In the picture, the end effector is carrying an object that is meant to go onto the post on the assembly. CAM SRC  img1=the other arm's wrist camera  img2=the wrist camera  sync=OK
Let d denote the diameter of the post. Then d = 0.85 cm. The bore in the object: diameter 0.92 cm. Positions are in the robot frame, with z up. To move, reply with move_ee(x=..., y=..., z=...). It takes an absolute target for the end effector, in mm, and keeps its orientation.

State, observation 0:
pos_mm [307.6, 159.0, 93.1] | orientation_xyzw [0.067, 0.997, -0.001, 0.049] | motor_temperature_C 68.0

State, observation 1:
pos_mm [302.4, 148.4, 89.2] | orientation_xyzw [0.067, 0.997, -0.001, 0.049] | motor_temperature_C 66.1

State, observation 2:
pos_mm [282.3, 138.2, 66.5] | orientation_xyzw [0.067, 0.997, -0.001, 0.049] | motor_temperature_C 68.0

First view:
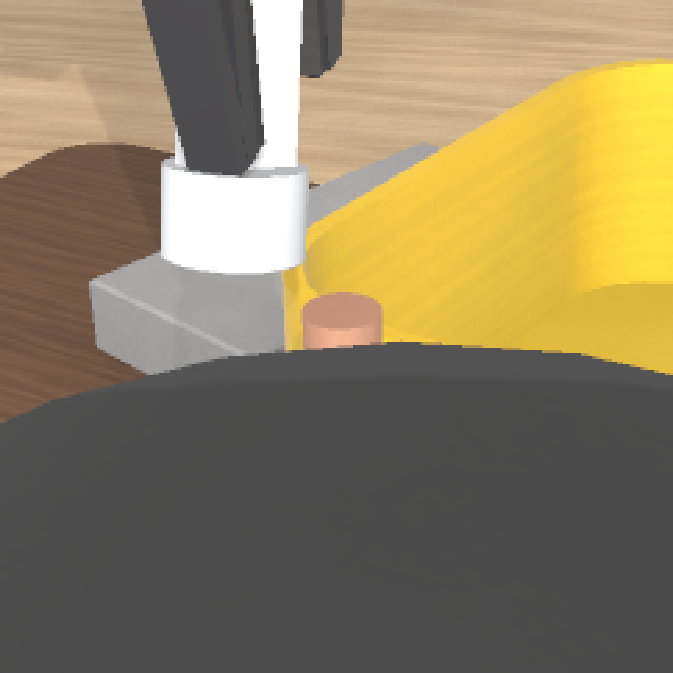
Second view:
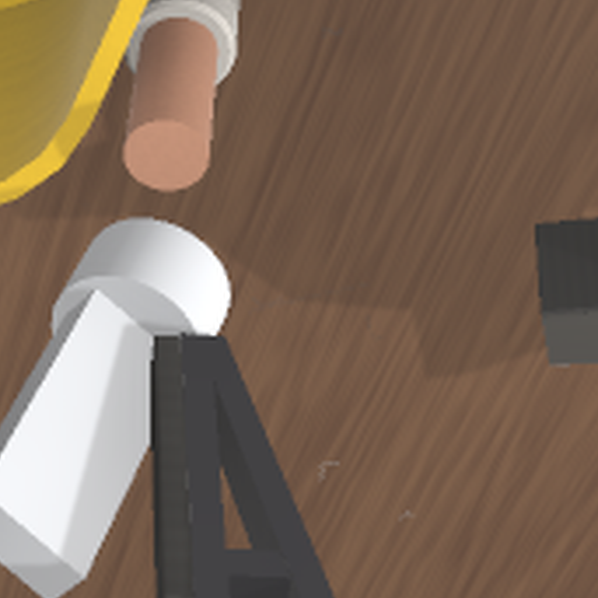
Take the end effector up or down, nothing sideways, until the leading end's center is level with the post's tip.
move_ee(x=282.3, y=138.2, z=61.7)
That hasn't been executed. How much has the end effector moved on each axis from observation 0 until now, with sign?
[-25.3, -20.8, -26.6]
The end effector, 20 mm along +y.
move_ee(x=282.3, y=158.2, z=66.5)
